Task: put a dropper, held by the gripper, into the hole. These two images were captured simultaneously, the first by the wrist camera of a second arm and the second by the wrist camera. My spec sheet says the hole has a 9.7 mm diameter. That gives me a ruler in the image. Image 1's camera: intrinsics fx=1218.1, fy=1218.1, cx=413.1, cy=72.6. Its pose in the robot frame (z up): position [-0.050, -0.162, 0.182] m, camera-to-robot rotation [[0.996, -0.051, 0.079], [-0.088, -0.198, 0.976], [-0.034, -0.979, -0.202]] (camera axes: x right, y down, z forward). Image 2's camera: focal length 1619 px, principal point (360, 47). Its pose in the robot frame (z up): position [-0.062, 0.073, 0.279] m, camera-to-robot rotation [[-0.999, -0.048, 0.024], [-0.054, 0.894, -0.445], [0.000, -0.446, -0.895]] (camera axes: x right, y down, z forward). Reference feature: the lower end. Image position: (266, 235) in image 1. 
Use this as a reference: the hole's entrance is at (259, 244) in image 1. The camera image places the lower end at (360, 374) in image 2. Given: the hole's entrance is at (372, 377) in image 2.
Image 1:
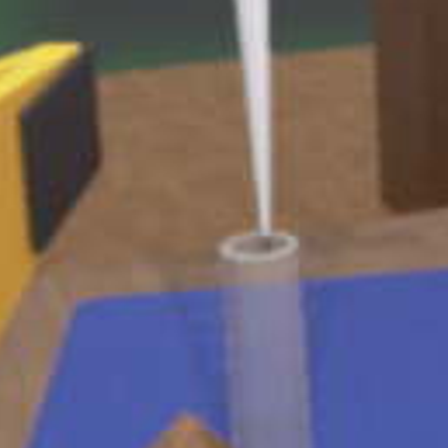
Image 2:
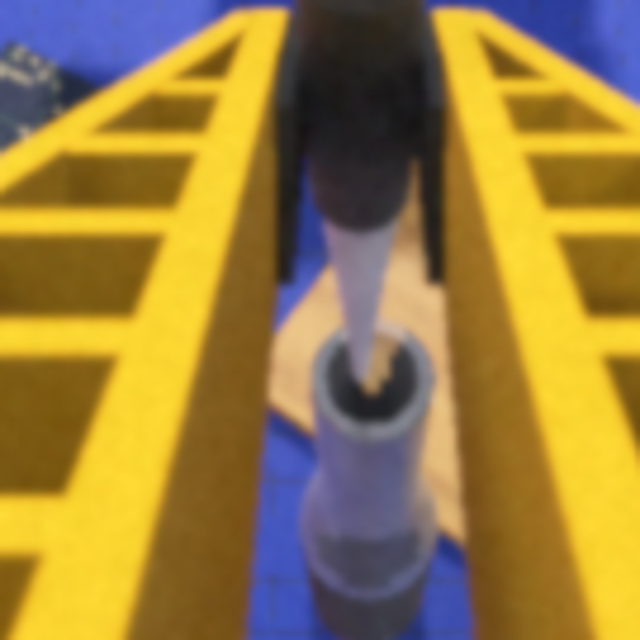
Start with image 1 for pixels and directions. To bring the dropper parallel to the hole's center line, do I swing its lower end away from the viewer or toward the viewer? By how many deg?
0°
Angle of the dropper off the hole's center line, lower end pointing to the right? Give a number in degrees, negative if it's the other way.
0
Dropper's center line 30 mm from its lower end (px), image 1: (255, 55)
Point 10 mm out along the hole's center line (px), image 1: (255, 185)
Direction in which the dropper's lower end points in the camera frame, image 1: [0.03, 0.98, 0.20]
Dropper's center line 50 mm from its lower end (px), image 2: (360, 196)
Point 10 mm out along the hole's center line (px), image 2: (373, 350)
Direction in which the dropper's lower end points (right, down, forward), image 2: [0.00, 0.44, 0.90]
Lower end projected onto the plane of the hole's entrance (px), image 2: (360, 378)
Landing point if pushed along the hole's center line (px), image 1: (266, 243)
